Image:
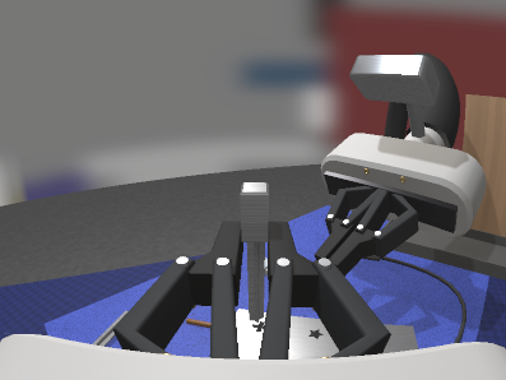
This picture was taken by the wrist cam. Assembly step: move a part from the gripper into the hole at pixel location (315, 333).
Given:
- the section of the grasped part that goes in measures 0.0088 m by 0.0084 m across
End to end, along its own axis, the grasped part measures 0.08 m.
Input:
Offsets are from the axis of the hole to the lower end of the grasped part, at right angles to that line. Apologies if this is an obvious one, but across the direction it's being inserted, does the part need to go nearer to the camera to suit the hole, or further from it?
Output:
further
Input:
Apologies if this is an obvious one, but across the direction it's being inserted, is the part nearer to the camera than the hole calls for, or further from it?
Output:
nearer
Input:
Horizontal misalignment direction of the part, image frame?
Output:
left
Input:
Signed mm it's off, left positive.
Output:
36.3 mm
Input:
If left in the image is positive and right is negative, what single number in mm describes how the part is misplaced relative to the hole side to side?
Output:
+36.3 mm
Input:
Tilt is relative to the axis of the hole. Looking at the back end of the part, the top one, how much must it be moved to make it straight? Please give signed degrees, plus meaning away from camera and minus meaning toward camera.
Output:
+9.5°
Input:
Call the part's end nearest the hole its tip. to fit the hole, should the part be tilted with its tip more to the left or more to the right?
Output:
right
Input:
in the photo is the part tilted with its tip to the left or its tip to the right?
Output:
left
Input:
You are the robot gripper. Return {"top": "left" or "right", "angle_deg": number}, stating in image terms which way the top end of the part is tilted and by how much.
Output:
{"top": "right", "angle_deg": 2.2}
